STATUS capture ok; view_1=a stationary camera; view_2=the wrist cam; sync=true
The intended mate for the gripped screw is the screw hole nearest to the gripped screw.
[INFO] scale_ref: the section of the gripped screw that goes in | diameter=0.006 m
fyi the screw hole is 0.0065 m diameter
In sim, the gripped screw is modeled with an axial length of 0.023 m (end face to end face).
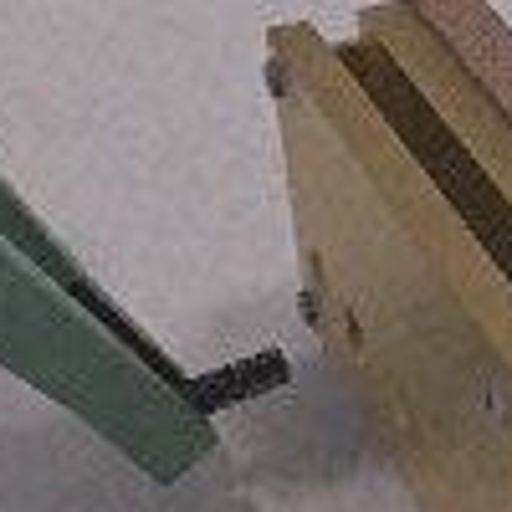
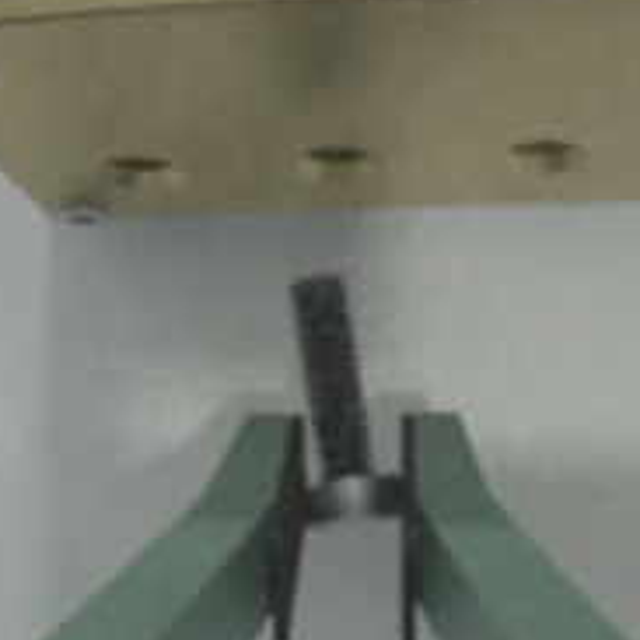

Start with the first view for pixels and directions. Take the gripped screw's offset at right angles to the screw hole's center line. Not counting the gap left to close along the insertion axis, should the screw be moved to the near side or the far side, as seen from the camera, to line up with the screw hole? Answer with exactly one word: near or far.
near

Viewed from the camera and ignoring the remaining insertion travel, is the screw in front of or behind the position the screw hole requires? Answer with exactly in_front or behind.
behind

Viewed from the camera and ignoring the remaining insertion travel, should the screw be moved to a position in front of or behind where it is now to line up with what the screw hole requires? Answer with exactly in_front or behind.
in_front

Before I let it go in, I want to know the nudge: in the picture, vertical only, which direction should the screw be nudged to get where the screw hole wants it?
Up

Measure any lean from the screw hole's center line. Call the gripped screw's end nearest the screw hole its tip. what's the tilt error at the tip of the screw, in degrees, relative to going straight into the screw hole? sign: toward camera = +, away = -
-6°

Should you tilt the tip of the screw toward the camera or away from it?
toward

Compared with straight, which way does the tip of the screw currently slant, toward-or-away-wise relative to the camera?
Away from the camera

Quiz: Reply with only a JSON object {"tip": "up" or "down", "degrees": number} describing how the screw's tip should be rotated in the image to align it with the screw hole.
{"tip": "down", "degrees": 8}
